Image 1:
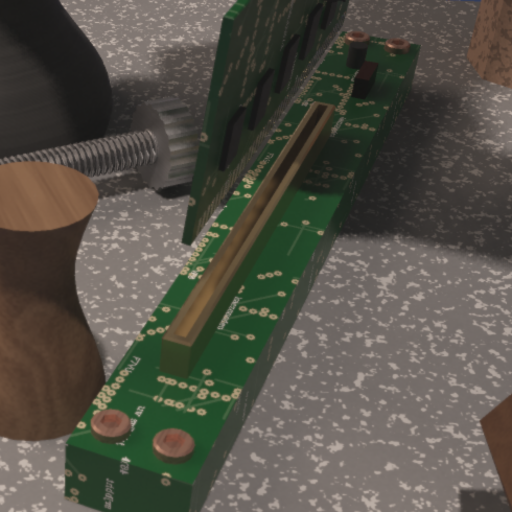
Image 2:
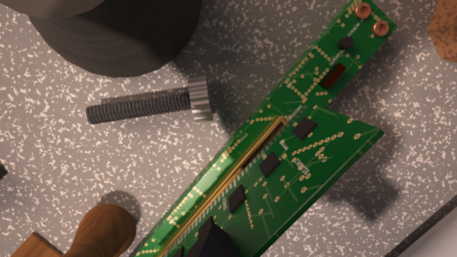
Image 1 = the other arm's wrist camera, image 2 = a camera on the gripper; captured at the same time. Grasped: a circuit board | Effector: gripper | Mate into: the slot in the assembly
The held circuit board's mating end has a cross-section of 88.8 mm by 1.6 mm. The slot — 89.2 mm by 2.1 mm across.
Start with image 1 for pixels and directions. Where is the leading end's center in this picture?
[273, 119]
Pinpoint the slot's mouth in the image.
[262, 202]
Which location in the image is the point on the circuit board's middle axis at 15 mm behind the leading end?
[290, 44]
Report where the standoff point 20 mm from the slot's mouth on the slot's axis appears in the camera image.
[277, 102]
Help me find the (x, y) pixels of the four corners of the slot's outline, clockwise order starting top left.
[316, 107], [326, 109], [189, 331], [177, 327]
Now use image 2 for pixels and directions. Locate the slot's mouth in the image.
[209, 207]
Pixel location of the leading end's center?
[219, 197]
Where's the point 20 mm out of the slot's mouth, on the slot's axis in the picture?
[206, 234]
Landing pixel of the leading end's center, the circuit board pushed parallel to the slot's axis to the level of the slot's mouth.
[220, 185]
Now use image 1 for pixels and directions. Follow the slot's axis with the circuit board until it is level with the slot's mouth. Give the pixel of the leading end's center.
[264, 176]
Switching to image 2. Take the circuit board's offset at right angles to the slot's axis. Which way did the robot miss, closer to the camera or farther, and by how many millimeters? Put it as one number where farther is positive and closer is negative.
-9.4 mm
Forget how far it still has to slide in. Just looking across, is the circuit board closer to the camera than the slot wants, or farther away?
closer
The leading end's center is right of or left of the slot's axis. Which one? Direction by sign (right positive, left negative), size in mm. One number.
3.8
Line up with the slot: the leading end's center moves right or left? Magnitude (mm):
3.8 mm left
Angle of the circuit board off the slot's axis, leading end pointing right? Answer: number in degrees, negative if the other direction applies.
-2
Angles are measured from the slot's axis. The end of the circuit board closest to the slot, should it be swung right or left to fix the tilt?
It should be swung right.
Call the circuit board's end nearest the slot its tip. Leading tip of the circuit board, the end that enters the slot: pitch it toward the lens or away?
Away
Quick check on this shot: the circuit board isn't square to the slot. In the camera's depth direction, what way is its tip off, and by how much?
Toward the camera, 5°
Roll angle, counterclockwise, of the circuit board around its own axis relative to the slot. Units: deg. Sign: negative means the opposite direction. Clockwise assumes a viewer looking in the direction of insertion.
-1
